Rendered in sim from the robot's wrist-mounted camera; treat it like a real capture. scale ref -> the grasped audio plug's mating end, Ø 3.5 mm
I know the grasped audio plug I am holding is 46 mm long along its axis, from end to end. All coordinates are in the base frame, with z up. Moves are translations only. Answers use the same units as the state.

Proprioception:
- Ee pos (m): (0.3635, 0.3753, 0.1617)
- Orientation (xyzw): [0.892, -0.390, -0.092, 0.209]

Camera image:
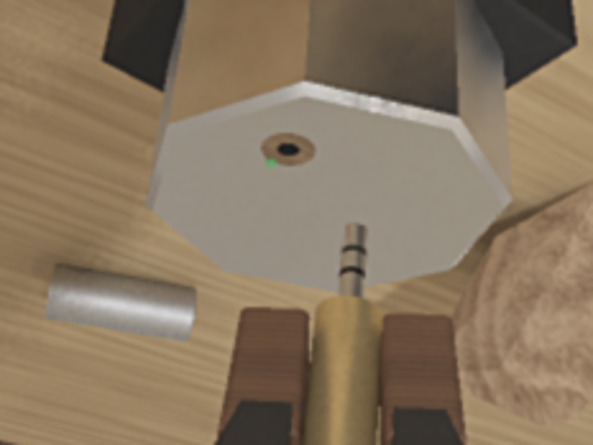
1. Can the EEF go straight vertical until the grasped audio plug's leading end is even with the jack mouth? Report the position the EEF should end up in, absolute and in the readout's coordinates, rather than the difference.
(0.3635, 0.3753, 0.1397)
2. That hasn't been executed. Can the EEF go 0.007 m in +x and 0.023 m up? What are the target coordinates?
(0.3705, 0.3753, 0.1847)
